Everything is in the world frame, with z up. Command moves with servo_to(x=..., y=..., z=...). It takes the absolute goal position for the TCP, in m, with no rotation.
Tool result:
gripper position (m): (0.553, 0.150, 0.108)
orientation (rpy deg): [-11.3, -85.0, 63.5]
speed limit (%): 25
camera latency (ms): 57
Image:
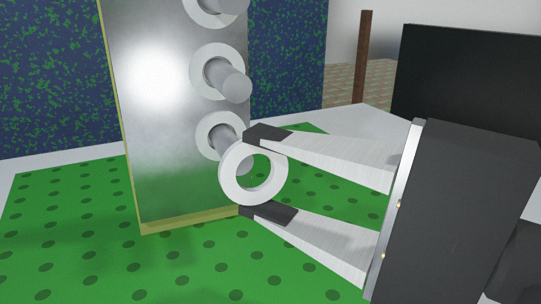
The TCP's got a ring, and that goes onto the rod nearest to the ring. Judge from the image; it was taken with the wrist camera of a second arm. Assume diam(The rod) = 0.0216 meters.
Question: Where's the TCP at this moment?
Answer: (0.553, 0.150, 0.108)
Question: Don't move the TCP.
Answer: servo_to(x=0.553, y=0.150, z=0.108)
